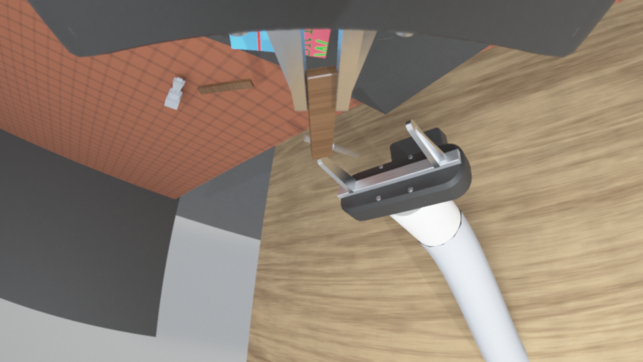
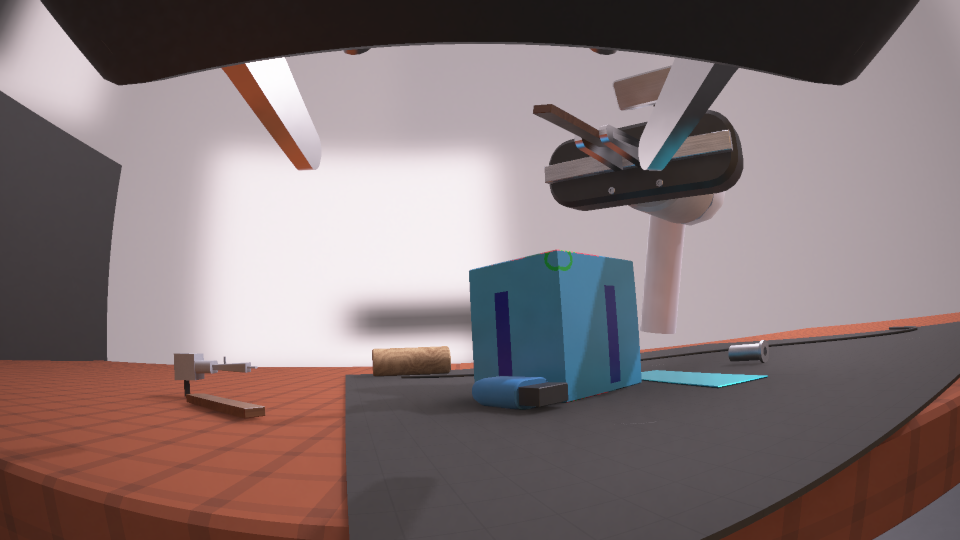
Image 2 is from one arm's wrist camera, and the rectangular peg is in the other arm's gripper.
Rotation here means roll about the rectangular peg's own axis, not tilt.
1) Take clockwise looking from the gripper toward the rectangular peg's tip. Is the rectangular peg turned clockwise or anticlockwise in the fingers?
Anticlockwise

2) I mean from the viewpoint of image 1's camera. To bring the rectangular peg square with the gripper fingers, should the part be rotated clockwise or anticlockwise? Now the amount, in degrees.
12 degrees clockwise

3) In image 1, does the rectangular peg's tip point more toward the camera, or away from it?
Away

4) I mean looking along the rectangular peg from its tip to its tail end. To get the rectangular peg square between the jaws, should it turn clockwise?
No

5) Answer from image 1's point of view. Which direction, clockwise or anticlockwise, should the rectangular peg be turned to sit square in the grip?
Clockwise
